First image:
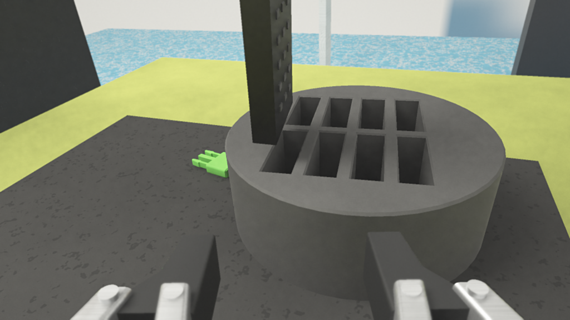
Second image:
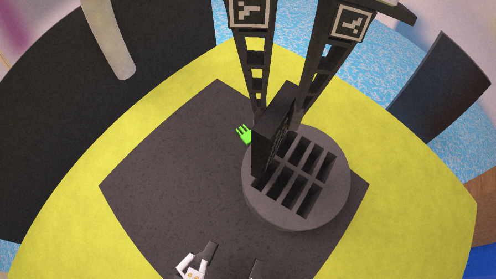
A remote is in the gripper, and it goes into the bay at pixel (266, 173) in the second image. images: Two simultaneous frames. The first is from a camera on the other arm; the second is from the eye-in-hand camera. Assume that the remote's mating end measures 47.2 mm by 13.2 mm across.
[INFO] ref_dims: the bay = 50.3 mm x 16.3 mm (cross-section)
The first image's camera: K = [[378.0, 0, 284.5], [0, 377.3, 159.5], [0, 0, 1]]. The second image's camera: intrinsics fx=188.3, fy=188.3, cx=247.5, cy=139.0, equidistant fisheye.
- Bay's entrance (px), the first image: (286,148)
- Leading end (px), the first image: (274,122)
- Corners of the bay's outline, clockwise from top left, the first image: (282,128), (307,130), (291,173), (261,170)
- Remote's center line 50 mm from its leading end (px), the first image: (270,37)
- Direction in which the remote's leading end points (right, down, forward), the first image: [0.02, 0.80, 0.60]
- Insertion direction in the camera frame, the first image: [0.05, 0.86, 0.51]
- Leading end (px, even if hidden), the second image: (264,163)
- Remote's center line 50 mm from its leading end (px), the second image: (267,150)
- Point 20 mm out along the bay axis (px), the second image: (267,168)
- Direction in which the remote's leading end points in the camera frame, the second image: [0.01, 0.38, 0.92]
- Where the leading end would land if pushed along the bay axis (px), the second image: (263,166)
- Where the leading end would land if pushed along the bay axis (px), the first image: (275,142)
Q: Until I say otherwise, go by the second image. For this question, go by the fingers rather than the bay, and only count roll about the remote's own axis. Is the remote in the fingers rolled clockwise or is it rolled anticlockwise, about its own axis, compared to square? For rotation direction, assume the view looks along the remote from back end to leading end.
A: Clockwise
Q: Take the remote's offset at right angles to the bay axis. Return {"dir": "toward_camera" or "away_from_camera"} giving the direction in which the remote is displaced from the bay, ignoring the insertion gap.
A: {"dir": "away_from_camera"}
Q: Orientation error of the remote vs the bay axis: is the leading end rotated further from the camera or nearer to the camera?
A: Further
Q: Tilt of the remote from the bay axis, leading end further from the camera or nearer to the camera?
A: Further
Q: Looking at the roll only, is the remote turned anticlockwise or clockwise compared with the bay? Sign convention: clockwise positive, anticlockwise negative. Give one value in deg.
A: -1
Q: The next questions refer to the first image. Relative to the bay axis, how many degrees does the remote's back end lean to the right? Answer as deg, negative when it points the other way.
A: 1
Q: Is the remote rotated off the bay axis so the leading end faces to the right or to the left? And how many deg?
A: Left, 1 deg
